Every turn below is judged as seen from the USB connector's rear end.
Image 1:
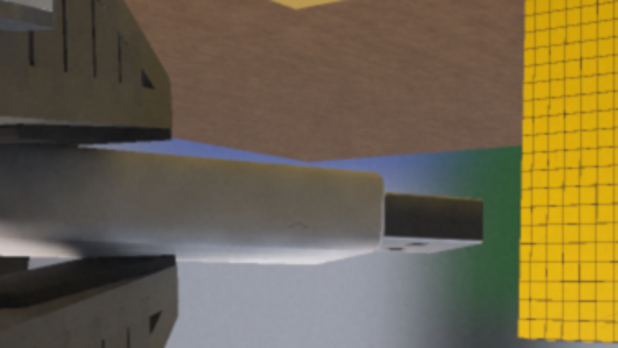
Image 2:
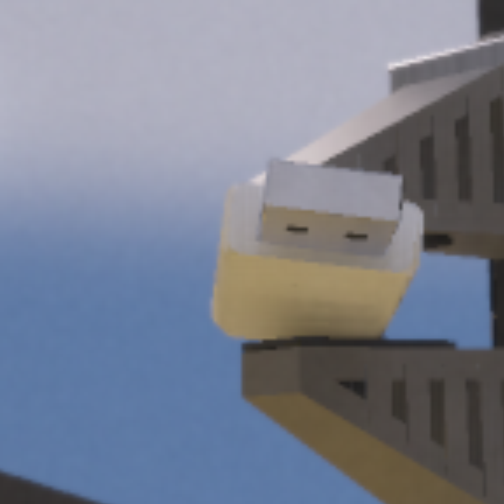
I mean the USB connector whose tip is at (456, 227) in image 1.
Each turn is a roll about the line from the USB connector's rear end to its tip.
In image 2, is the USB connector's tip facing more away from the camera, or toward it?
Toward

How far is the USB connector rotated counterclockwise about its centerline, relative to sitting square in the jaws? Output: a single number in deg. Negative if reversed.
+8.5

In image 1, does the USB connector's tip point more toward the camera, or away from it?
Away

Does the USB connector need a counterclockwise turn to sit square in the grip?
No
